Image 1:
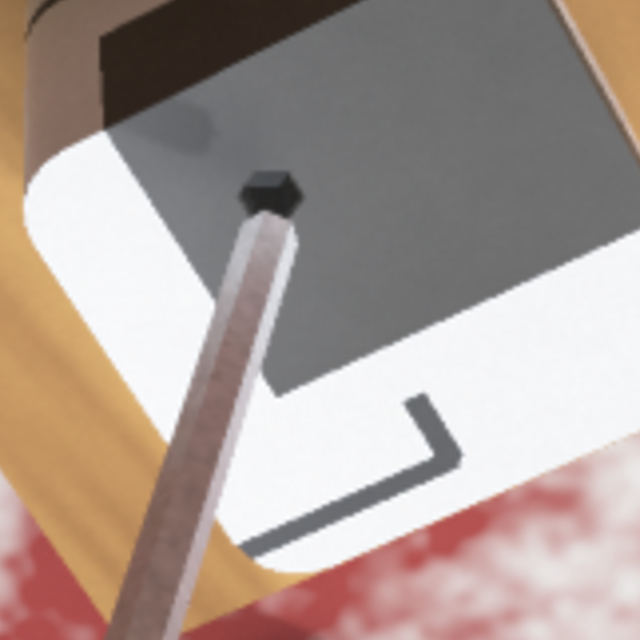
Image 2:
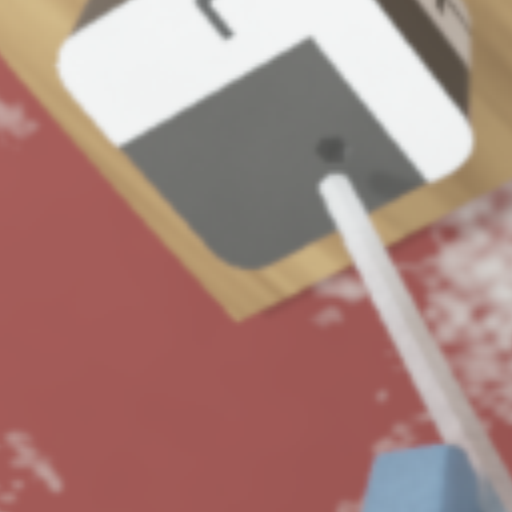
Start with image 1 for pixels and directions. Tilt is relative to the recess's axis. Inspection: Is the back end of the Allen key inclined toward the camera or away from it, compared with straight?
The back end is inclined 7° away from the camera.
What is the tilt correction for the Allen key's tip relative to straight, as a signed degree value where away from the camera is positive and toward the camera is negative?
+7°
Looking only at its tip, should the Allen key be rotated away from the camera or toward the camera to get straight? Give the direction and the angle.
Away from the camera, 7°
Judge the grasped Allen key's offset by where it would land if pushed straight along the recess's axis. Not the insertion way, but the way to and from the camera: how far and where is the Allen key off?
1 mm too close to the camera
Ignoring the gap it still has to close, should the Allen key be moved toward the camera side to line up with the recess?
No
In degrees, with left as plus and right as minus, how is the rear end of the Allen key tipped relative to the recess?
+17°
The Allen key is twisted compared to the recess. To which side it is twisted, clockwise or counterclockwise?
Clockwise
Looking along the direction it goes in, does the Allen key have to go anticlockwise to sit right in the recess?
Yes
